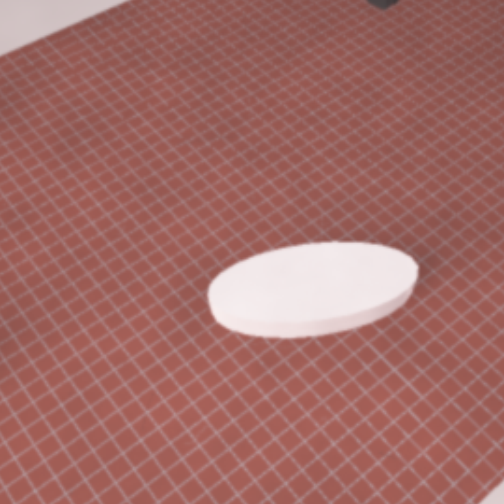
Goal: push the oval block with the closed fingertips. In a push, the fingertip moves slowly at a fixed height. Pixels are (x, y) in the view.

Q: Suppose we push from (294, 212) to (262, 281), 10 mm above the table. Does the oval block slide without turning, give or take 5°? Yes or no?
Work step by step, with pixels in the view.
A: In the view, it goes mostly down.
The center of mass is at (313, 289).
The push's line passes left of the center of mass.
Pushing down, left of the center of mass, turns it counterclockwise.
Answer: No
